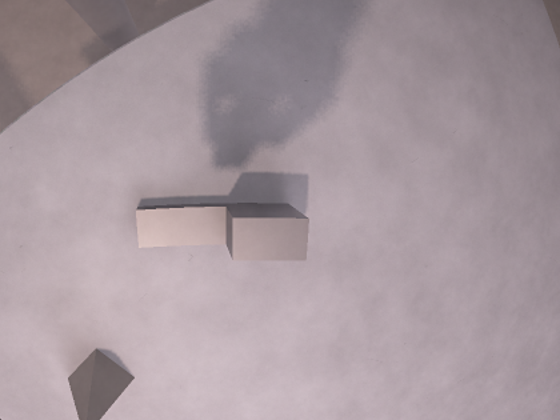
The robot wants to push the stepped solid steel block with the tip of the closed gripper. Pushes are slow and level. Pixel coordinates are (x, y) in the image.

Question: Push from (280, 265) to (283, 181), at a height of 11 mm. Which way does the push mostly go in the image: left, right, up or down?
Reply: up

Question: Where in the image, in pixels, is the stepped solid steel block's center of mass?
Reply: (241, 227)

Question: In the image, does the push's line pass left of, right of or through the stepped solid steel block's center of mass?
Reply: Right of it

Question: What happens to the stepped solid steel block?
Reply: It slides, and turns counterclockwise by about 50° (seen from above).
